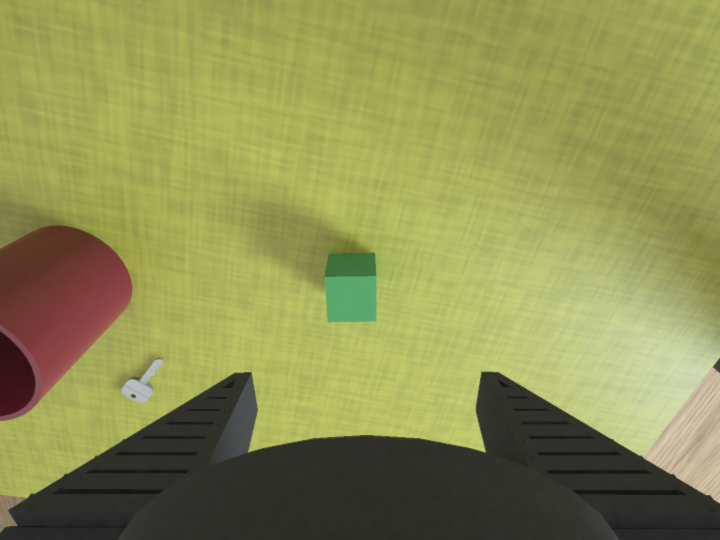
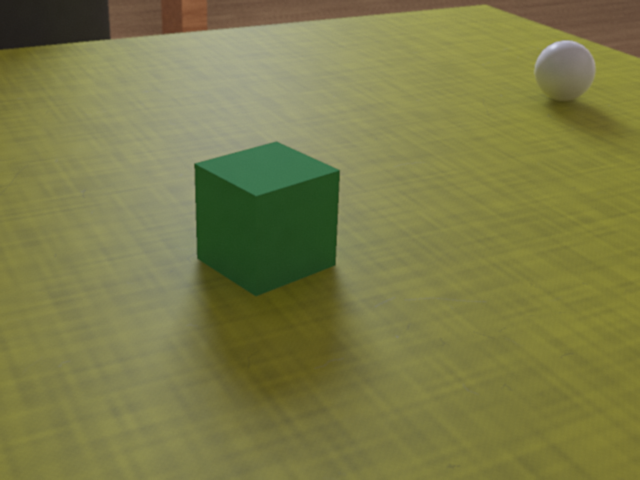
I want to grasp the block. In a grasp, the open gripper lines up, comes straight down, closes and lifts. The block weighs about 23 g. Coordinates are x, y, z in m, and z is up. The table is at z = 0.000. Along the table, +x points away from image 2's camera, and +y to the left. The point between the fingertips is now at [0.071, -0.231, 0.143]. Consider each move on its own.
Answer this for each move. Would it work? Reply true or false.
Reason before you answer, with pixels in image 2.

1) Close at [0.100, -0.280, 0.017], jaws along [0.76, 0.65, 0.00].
Open fingertips: [252, 165] and [389, 234]
Their height above the table: 0.017 m
Way in: clear.
The fingers overlap it by 0.013 m from their tips.
Width at the pads: 0.028 m
Once gripped, the pads press on it head-on.
Weight: about 23 g
Center of mass: [266, 215], 0.014 m horizontally from the middle of where it's gripped
The pads can hold that.
Answer: true

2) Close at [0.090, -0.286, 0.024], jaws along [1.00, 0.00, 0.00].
Open fingertips: [340, 240] and [336, 151]
Their height above the table: 0.024 m
Way in: clear.
The fingers overlap it by 0.007 m from their tips.
They meet a corner or a slope.
That's too steep for friction to hold.
Answer: false

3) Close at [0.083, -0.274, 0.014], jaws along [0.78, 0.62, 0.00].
Open fingertips: [232, 194] and [367, 275]
Their height above the table: 0.014 m
Way in: clear.
The fingers overlap it by 0.016 m from their tips.
Width at the pads: 0.027 m
Once gripped, the pads press on it head-on.
Weight: about 23 g
Center of mass: [266, 215], 0.002 m horizontally from the middle of where it's gripped
The pads can hold that.
Answer: true

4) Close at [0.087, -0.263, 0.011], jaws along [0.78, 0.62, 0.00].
Open fingertips: [199, 197] and [325, 275]
Their height above the table: 0.011 m
Way in: clear.
The fingers overlap it by 0.019 m from their tips.
Width at the pads: 0.028 m
Once gripped, the pads press on it head-on.
Weight: about 23 g
Center of mass: [266, 215], 0.004 m horizontally from the middle of where it's gripped
The pads can hold that.
Answer: true

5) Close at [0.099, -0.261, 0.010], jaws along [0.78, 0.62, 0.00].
Open fingertips: [196, 185] and [316, 258]
Their height above the table: 0.010 m
Way in: clear.
The fingers overlap it by 0.021 m from their tips.
Width at the pads: 0.027 m
Once gripped, the pads press on it head-on.
Weight: about 23 g
Center of mass: [266, 215], 0.001 m horizontally from the middle of where it's gripped
The pads can hold that.
Answer: true

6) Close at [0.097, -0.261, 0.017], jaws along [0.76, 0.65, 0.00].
Open fingertips: [191, 167] and [319, 237]
Their height above the table: 0.017 m
Way in: clear.
The fingers overlap it by 0.013 m from their tips.
Width at the pads: 0.028 m
Once gripped, the pads press on it head-on.
Weight: about 23 g
Center of mass: [266, 215], 0.001 m horizontally from the middle of where it's gripped
The pads can hold that.
Answer: true

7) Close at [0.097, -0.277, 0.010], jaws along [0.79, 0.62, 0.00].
Open fingertips: [245, 187] and [372, 262]
Their height above the table: 0.010 m
Way in: clear.
The fingers overlap it by 0.020 m from their tips.
Width at the pads: 0.028 m
Once gripped, the pads press on it head-on.
Weight: about 23 g
Center of mass: [266, 215], 0.013 m horizontally from the middle of where it's gripped
The pads can hold that.
Answer: true
